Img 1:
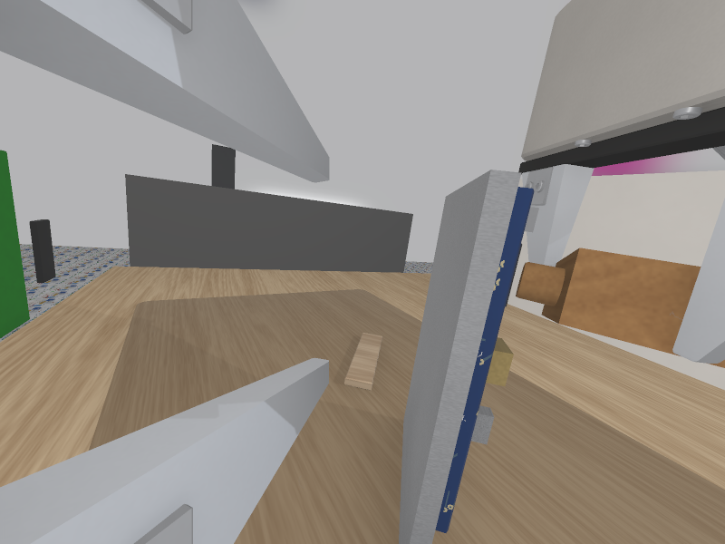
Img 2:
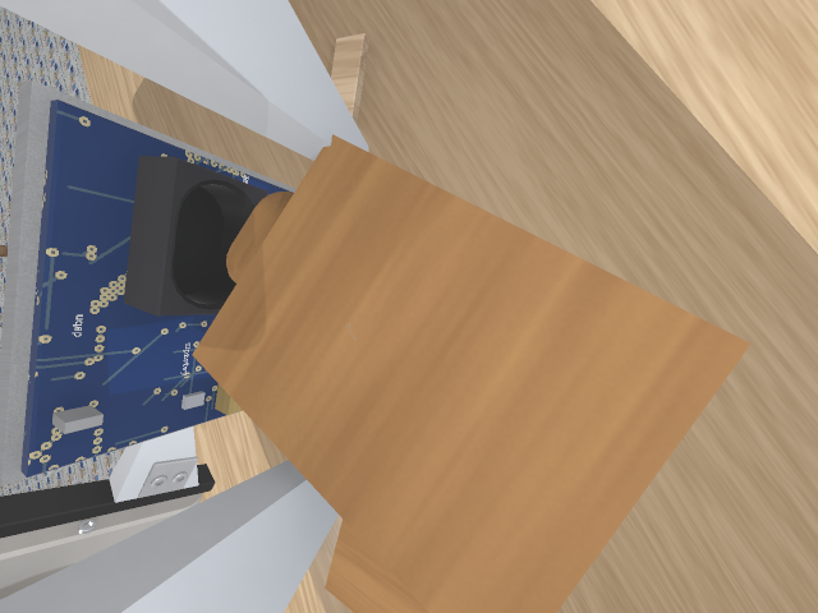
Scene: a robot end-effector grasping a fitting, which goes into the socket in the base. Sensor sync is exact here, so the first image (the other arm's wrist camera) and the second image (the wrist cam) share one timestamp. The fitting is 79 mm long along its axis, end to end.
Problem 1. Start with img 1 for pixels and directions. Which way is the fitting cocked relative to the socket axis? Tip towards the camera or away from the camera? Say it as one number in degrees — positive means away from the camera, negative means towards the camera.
20
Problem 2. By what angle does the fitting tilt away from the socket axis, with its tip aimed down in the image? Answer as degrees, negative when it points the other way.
-4
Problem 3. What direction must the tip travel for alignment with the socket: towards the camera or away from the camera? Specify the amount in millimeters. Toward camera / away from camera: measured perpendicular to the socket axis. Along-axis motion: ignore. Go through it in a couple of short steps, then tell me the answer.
Img 1: tip at (520, 280), socket at (500, 267)
Img 2: tip at (266, 238), socket at (219, 246)
Let g be the gap along the axis, d the offset away from img 1's camera, and s the offset downward in img 1
s ≈ 3.6 mm
In img 1 it looks 8.2 mm out along the axis: 0.95 g - 0.3 d = 8.2
In img 2 it looks -4.1 mm across the axis (down is positive): -0.99 d + 0.11 s = -4.1
Solving: g = 10.1 mm, d = 4.5 mm
So: Towards, 4.5 mm
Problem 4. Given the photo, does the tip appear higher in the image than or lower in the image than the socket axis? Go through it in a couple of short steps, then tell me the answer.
Tip at (520, 280), socket at (500, 267)
Gap along the axis ≈ 10.0 mm
Pushed straight in, it lands at (495, 276)
Its miss has a component of 8.9 px down in the image
Scale that way ≈ 2.44 px/mm
Offset = 8.9 / 2.44 = 3.6 mm
So: Lower
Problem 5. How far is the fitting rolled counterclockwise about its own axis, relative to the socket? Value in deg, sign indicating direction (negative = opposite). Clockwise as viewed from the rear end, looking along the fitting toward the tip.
-12
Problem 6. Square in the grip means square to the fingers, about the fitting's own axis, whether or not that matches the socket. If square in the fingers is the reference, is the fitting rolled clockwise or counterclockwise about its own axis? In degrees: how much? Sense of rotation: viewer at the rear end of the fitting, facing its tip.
Clockwise, 12°
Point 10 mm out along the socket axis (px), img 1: (526, 271)
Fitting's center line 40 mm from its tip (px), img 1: (648, 308)
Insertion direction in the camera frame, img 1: [-0.98, -0.16, 0.14]
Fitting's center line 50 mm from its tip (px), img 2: (440, 367)
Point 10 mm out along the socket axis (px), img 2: (248, 252)
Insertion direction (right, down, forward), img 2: [-0.88, -0.21, 0.44]
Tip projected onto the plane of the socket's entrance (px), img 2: (237, 233)
